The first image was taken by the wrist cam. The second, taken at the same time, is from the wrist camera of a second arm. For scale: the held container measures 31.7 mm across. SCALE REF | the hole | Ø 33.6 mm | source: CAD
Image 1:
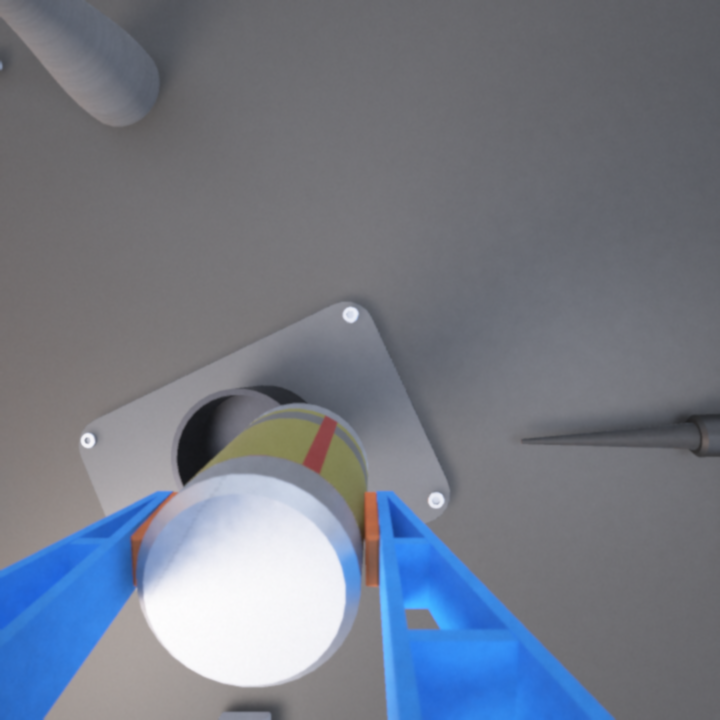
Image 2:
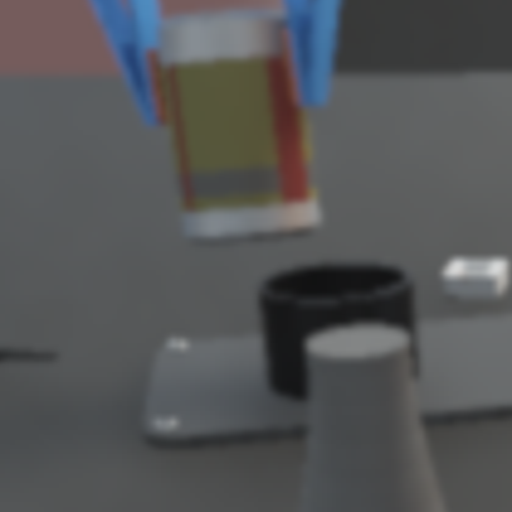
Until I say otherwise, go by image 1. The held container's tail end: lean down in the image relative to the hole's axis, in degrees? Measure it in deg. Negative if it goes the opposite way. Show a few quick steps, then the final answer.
Leading end at (301, 467)
50 mm back along its center line: (244, 588)
If it were straight, that would be at (213, 540)
The difference has a component of 48.3 px down in the image
At about 7.34 px/mm, that's 48.3 / 7.34 = 6.6 mm
Its tail end leans asin(6.6 / 50) = 8° that way, so its leading end points up in the image
=> 8

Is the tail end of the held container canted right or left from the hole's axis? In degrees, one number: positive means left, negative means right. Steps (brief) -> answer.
Leading end at (301, 467)
50 mm back along its center line: (244, 588)
If it were straight, that would be at (213, 540)
The difference has a component of 29.4 px right
At about 7.01 px/mm, that's 29.4 / 7.01 = 4.2 mm
Its tail end leans asin(4.2 / 50) = 5° that way, so its leading end points left
=> -5

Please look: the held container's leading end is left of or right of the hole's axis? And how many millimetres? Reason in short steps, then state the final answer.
Leading end at (301, 467), hole at (237, 458)
Gap along the axis ≈ 9.9 mm
Pushed straight in, it lands at (311, 459)
Its miss has a component of 74.1 px right
Scale that way ≈ 3.74 px/mm
Offset = 74.1 / 3.74 = 19.8 mm
=> right, 19.8 mm
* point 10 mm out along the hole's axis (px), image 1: (221, 466)
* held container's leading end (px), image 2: (253, 237)
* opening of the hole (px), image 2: (335, 280)
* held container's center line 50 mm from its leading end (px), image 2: (225, 19)
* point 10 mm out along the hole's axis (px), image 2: (332, 238)
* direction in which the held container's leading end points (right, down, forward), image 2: [0.08, 0.97, 0.23]
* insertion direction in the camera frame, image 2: [0.03, 0.93, 0.38]
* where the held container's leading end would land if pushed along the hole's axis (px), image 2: (257, 277)

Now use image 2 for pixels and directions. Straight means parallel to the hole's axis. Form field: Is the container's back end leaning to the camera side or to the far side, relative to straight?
The back end leans 9° to the far side.
